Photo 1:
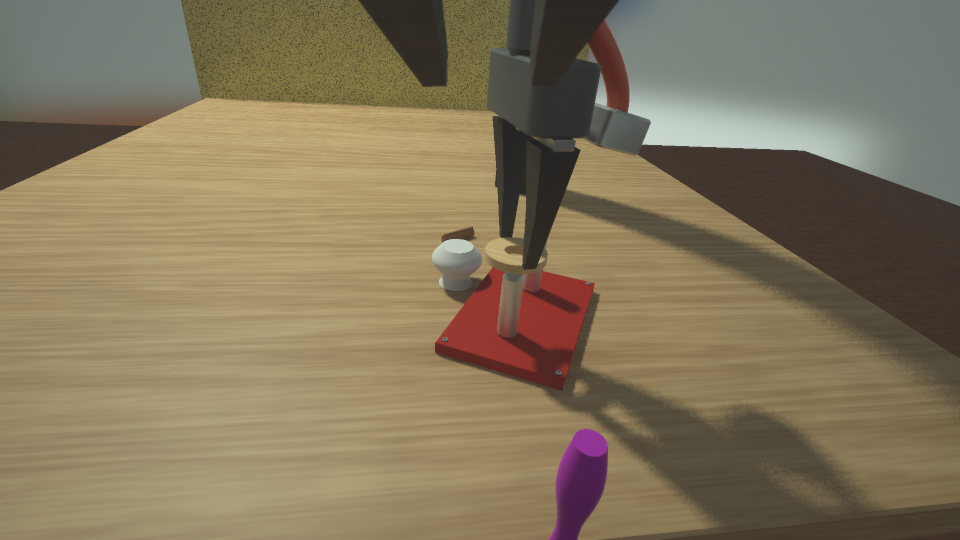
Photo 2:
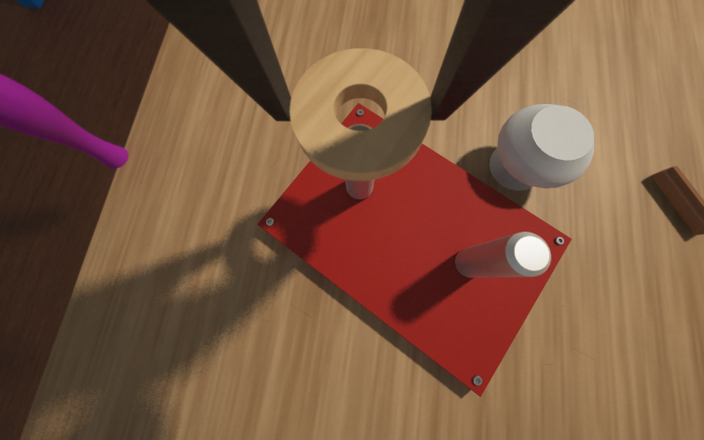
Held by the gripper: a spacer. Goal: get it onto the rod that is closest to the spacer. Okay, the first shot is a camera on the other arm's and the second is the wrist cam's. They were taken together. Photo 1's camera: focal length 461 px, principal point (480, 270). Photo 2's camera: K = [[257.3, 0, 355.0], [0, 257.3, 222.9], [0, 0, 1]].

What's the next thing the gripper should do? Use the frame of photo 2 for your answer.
It's lined up and straight, so push it straight on.
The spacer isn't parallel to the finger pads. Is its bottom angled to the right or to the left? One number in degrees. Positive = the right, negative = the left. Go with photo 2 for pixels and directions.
0
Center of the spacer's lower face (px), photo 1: (515, 258)
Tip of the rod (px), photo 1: (513, 274)
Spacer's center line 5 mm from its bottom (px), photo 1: (516, 252)
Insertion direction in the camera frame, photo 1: [-0.07, 0.87, 0.48]
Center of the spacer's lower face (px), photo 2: (360, 119)
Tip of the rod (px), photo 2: (359, 139)
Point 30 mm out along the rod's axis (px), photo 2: (359, 79)
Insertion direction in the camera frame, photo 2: [0.02, 0.21, 0.98]
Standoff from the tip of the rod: 12.1 mm
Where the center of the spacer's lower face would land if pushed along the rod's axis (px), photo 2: (360, 138)
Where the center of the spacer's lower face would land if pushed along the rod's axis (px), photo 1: (513, 273)
